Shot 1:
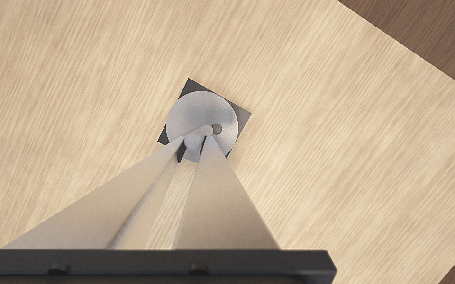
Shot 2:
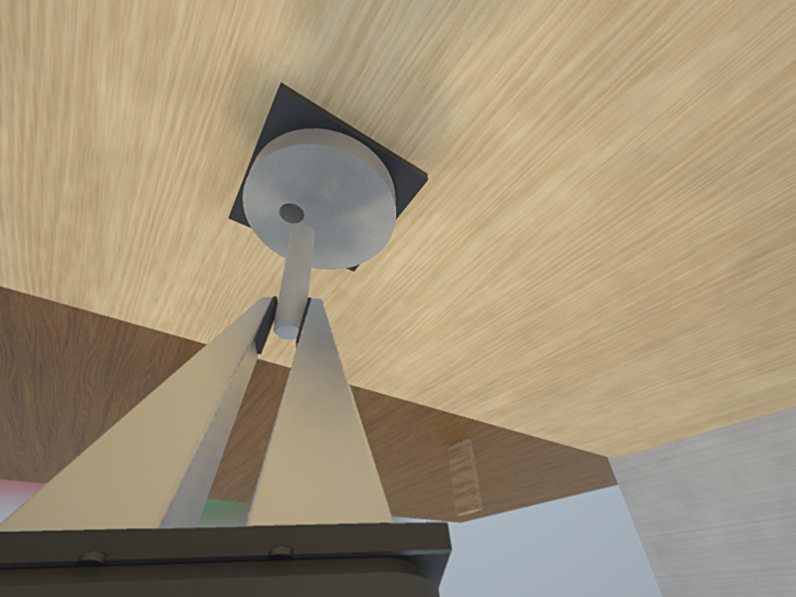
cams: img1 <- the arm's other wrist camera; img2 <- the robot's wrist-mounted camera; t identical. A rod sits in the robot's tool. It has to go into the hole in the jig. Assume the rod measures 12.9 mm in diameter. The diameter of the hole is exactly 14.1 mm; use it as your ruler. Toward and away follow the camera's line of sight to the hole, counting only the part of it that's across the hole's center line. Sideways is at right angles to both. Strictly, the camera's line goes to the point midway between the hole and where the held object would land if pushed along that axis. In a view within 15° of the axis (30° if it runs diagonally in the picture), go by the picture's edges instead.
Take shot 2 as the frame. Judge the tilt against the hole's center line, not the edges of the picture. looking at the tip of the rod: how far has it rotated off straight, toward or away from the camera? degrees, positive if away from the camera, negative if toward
+3.2°
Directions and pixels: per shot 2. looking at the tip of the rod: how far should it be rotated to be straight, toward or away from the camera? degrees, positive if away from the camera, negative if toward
-3.2°
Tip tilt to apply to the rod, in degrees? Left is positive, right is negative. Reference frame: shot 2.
-2.3°
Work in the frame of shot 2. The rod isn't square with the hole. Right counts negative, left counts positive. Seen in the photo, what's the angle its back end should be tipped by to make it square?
2.3°
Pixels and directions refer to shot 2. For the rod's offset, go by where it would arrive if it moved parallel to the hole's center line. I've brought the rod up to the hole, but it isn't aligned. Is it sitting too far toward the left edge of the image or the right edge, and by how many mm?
The right edge, 8.1 mm
